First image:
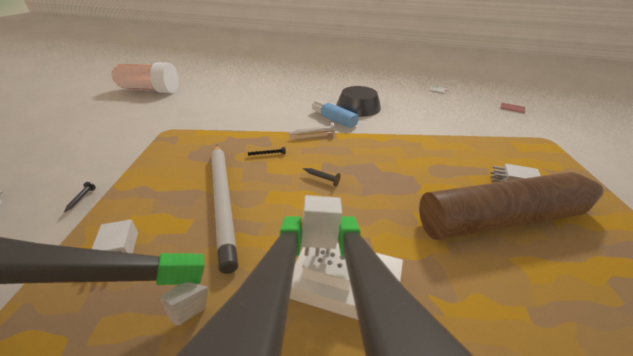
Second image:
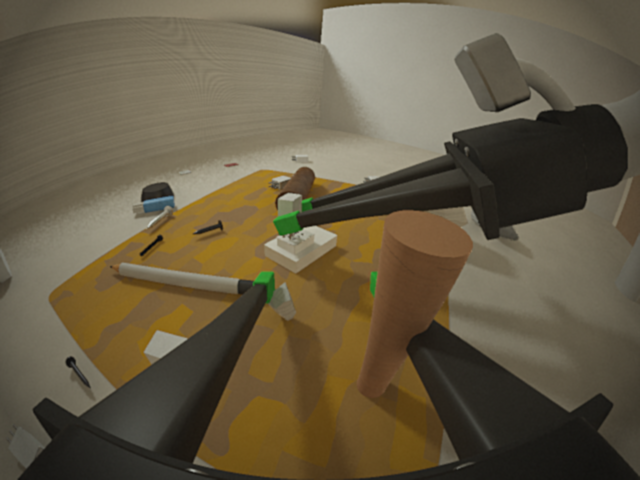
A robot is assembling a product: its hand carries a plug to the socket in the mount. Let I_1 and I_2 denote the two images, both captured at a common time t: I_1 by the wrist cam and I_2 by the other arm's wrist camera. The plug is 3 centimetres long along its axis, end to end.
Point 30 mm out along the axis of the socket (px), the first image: [333, 214]
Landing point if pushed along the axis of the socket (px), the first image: [316, 255]
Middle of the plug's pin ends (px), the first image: [316, 251]

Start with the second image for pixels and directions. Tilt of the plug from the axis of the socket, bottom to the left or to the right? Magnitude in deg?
0°
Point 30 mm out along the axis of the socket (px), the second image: [296, 199]

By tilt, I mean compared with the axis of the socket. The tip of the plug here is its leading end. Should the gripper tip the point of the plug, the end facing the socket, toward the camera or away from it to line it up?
Away from it

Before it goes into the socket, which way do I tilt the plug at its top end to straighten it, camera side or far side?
Camera side
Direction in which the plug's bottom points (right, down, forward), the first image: [-0.09, 0.82, 0.56]
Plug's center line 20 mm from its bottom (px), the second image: [290, 210]
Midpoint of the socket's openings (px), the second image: [295, 235]

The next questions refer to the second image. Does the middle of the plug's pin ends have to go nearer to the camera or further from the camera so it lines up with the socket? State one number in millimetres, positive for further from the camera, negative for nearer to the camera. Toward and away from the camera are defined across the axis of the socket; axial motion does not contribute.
5.7

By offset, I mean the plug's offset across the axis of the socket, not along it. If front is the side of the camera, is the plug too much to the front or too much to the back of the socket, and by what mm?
Too much to the front, 5.7 mm.
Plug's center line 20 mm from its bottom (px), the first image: [320, 221]
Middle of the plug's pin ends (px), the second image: [289, 235]
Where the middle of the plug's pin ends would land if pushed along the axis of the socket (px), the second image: [289, 239]
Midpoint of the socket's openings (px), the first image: [331, 258]

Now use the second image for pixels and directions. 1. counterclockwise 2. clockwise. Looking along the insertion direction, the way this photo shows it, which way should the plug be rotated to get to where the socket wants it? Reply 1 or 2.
2

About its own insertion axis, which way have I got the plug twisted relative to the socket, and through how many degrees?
Counterclockwise, through 18 degrees.
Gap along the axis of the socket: 3.2 mm

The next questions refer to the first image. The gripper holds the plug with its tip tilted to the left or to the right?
The tip is tilted to the left.

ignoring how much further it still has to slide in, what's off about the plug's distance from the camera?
it's too far

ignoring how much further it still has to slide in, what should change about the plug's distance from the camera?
make it closer
